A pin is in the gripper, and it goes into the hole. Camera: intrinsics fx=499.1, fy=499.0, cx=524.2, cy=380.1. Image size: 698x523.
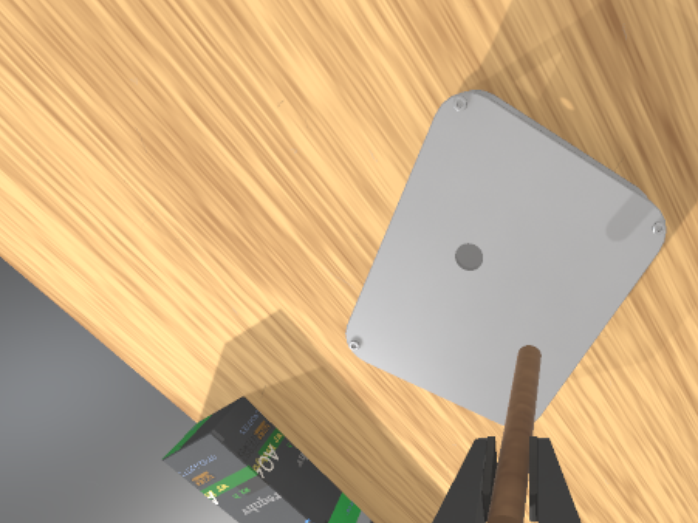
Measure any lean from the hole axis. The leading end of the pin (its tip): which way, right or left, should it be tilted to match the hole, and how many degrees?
Left, 3°

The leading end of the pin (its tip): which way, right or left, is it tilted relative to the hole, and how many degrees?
Right, 3°

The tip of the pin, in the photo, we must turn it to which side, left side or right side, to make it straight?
left

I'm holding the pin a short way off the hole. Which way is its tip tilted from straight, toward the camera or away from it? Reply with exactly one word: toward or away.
toward

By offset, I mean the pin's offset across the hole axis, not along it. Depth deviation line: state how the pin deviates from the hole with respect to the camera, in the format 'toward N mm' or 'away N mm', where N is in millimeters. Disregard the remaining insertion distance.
away 24 mm

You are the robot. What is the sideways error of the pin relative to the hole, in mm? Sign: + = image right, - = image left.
+26 mm

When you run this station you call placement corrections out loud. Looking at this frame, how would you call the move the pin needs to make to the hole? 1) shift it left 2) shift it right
1

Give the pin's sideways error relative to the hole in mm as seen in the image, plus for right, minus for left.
+26 mm
